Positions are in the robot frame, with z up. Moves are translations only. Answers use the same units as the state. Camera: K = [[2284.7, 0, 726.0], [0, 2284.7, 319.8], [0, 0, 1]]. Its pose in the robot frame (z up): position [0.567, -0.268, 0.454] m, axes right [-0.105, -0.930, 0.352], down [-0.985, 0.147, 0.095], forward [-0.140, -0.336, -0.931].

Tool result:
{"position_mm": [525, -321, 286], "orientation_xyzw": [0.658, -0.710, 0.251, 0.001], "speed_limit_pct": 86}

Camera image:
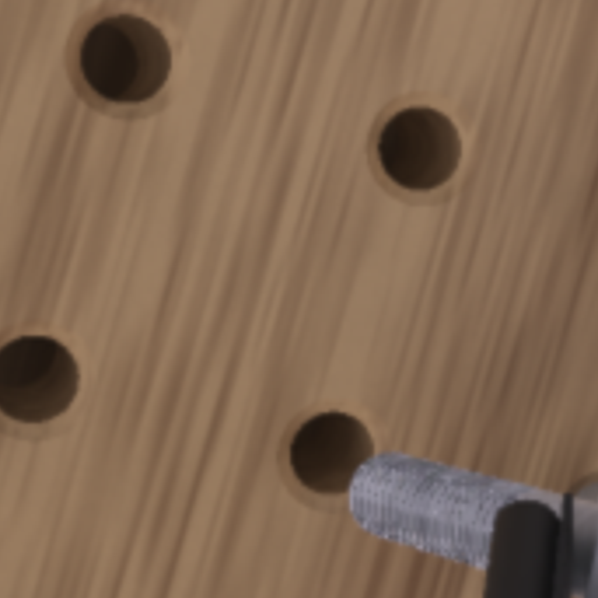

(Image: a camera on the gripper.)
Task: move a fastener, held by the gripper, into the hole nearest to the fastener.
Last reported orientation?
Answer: [0.658, -0.710, 0.251, 0.001]
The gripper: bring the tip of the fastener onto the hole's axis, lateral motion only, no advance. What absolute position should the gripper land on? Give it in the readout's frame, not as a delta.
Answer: [527, -319, 286]
